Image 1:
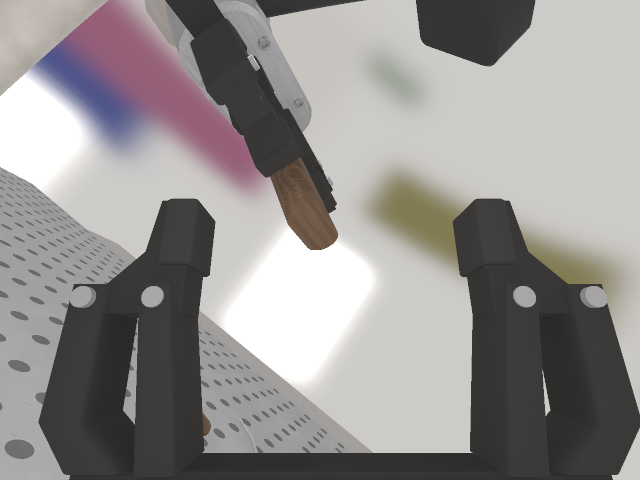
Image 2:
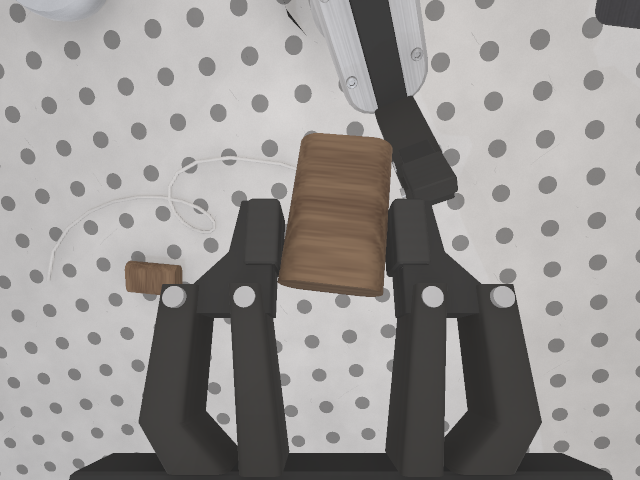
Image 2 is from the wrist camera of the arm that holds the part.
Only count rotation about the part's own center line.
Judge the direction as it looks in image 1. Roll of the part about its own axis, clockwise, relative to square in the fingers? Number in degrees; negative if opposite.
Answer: 3
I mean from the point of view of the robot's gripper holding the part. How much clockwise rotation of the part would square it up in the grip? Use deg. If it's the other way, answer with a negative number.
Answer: 3
